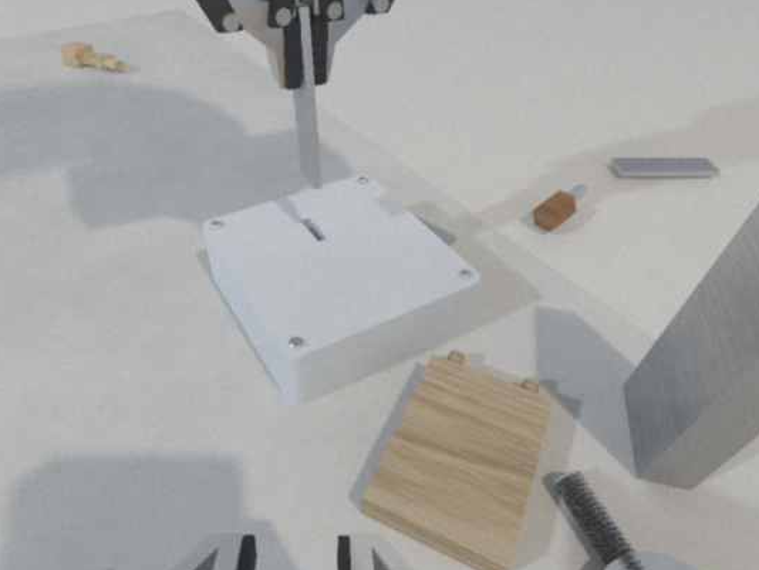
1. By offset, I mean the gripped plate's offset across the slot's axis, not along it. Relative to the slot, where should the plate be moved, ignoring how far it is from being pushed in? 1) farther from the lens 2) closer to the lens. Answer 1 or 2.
1
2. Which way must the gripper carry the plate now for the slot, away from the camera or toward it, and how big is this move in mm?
Away from the camera, 2 mm.
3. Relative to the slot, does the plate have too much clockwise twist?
Yes.
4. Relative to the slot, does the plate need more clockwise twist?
No.
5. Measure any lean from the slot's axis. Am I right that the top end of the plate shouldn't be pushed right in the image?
No
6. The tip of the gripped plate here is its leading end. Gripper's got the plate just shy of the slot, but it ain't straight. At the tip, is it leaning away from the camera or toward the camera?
Toward
